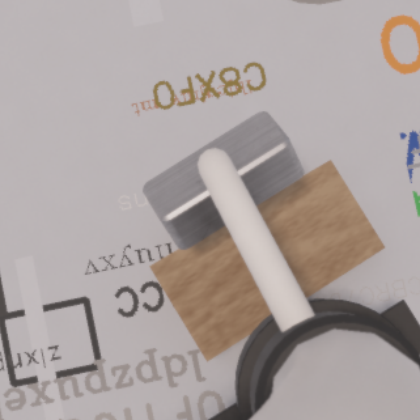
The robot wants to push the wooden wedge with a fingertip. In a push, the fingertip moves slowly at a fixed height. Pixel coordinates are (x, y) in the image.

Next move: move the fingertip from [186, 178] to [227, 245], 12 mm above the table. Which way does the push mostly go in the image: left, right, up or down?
down

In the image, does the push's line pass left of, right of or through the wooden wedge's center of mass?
Through it

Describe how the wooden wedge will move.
It slides along with almost no turn.
